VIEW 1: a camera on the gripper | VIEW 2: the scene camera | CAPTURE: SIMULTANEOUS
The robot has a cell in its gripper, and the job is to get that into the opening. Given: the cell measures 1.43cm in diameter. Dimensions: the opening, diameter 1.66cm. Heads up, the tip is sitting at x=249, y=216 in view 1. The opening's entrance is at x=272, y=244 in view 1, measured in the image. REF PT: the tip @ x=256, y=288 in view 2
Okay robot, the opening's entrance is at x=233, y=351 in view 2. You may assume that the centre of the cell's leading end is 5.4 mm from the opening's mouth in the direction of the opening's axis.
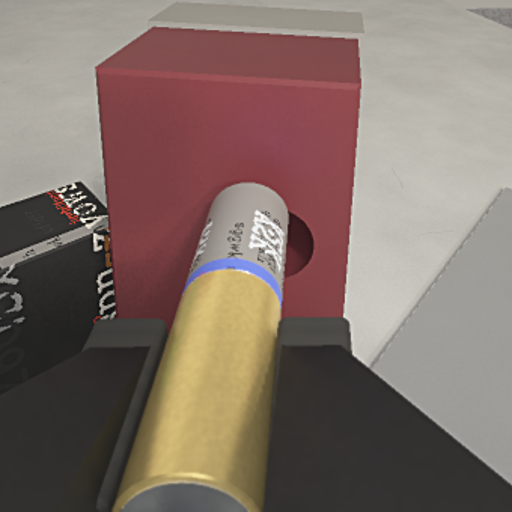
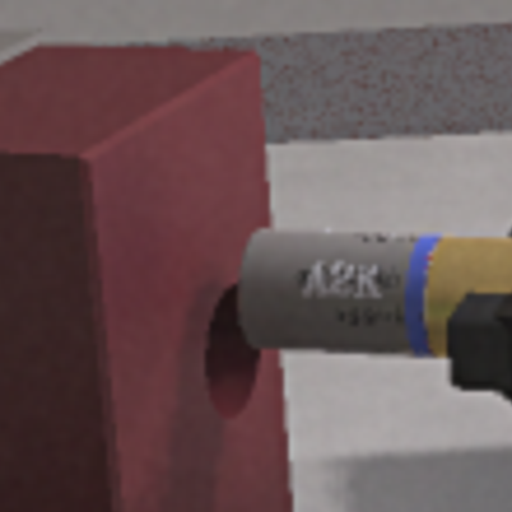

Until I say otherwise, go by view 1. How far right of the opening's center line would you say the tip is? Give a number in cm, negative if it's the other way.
-0.5
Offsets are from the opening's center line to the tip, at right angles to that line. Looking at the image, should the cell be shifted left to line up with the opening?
No
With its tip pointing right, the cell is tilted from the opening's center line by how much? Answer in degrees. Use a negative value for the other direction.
-3
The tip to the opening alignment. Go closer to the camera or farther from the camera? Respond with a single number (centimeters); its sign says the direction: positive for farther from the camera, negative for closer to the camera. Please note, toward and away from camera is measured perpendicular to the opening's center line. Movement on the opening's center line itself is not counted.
0.9
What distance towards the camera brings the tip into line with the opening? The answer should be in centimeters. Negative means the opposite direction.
-0.9
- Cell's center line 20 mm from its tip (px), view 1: x=233, y=296
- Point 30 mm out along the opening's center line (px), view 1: x=243, y=375
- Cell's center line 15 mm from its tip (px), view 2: x=377, y=294
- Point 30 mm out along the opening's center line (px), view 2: x=466, y=370
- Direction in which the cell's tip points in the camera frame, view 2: [-0.93, -0.04, 0.37]
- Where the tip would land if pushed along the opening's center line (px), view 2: x=215, y=285
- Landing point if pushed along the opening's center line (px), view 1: x=254, y=199
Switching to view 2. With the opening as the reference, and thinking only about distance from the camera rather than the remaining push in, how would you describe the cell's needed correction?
Further from the camera
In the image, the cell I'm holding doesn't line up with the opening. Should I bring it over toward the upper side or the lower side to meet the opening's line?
lower
